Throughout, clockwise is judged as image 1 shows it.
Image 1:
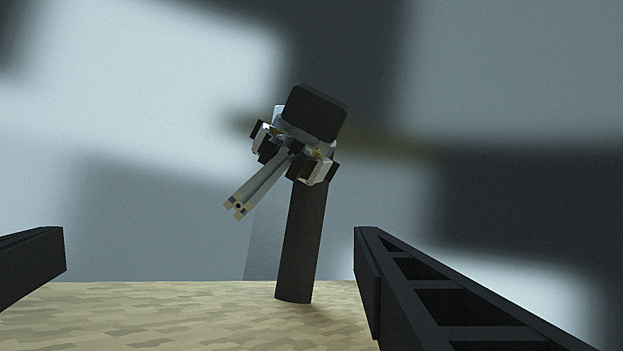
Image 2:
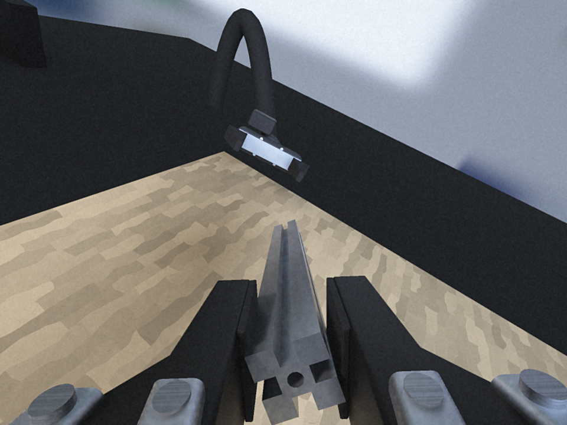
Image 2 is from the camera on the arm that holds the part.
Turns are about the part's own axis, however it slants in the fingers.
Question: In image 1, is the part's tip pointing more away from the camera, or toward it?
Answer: toward
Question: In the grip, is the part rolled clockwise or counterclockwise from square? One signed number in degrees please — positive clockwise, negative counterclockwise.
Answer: +18
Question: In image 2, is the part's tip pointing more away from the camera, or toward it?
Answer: away
